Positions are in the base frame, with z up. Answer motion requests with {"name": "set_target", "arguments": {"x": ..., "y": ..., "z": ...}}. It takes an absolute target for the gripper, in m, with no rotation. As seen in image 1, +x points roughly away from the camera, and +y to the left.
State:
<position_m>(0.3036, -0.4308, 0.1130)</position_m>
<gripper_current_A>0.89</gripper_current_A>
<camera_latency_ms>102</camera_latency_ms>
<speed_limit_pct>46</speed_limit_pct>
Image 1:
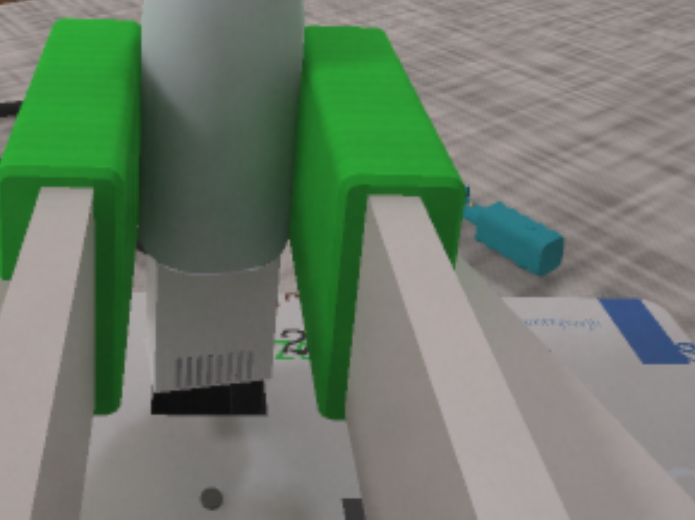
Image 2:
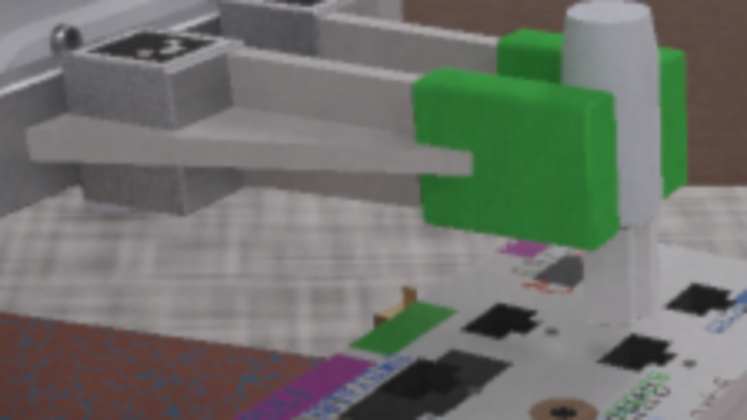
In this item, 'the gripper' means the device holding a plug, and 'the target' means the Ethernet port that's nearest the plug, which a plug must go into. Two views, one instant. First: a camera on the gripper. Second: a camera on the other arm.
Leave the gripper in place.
{"name": "set_target", "arguments": {"x": 0.3036, "y": -0.4308, "z": 0.1130}}

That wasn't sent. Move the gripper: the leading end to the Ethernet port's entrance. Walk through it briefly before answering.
Now at (0.3036, -0.4308, 0.1130)
Move by (0.0030, -0.0004, -0.0059)
x: 0.3036 + 0.0030 = 0.3066
y: -0.4308 - 0.0004 = -0.4312
z: 0.1130 - 0.0059 = 0.1071
Answer: {"name": "set_target", "arguments": {"x": 0.3066, "y": -0.4312, "z": 0.1071}}
